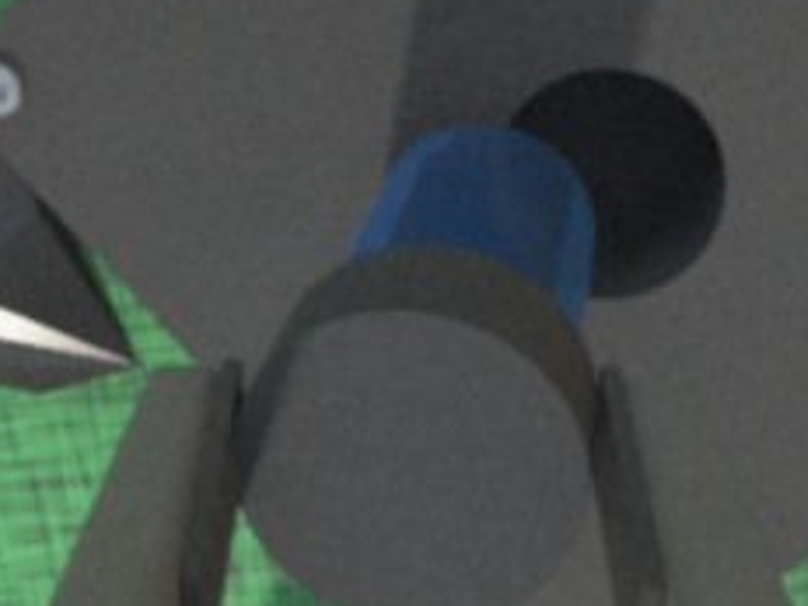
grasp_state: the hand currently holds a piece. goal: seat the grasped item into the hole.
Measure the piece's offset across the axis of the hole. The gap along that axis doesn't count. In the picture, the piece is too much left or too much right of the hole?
Too much left
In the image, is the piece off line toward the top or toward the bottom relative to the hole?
Toward the bottom
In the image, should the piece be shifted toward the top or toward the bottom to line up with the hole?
Toward the top
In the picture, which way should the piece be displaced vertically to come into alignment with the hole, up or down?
Up
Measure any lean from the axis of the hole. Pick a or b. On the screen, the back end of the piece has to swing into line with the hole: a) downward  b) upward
b
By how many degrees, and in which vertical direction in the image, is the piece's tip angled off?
6.1° up
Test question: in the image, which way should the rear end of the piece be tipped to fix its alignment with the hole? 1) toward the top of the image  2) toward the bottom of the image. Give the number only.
1
